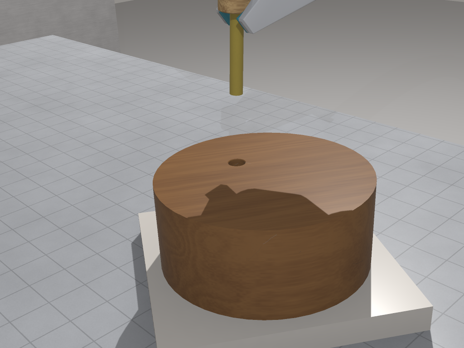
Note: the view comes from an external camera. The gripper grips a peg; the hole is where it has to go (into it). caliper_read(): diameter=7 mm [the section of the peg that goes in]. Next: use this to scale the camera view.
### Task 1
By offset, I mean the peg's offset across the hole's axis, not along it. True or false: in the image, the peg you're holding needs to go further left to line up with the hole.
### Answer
True
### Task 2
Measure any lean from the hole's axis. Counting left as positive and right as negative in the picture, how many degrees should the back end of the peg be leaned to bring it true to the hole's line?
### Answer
3°
